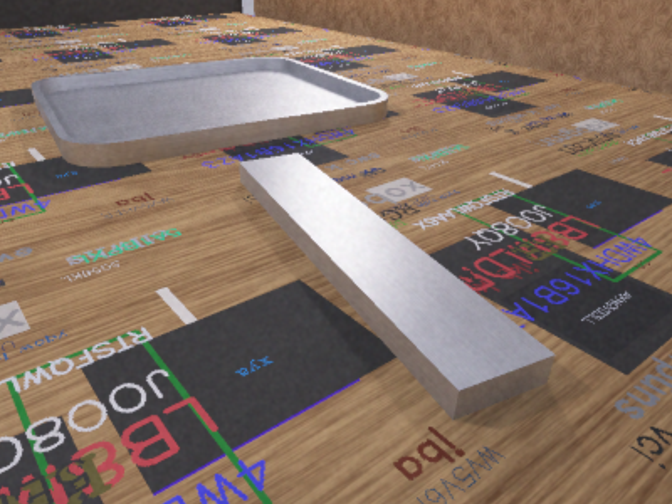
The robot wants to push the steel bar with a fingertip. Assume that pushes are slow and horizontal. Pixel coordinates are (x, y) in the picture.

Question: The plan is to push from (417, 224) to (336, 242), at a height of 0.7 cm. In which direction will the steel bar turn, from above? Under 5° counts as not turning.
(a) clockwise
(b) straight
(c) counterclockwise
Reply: b
